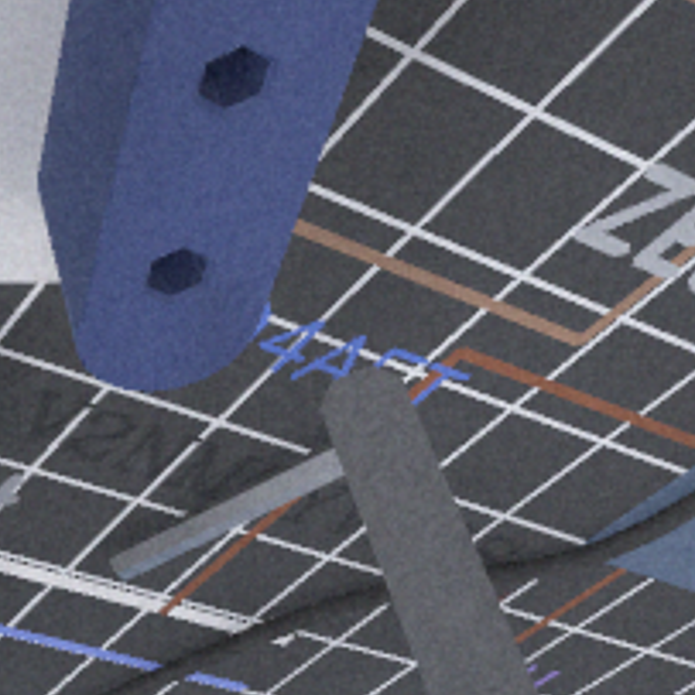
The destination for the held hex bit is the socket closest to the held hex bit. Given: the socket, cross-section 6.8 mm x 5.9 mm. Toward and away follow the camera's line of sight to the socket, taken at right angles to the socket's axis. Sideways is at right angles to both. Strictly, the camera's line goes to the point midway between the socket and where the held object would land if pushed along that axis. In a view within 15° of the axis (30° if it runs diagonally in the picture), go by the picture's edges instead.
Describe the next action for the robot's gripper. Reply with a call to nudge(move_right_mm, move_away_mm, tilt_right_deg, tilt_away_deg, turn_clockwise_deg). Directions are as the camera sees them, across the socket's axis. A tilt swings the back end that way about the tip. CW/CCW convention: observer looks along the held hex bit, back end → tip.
nudge(-0.1, 0.1, 0, 0, 0)
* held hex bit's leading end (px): (359, 390)
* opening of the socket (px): (235, 82)
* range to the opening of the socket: 14.6 cm
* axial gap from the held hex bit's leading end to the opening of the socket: 38.9 mm
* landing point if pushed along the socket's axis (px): (235, 81)
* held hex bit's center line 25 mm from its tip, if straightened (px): (470, 671)
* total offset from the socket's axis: 0.1 mm
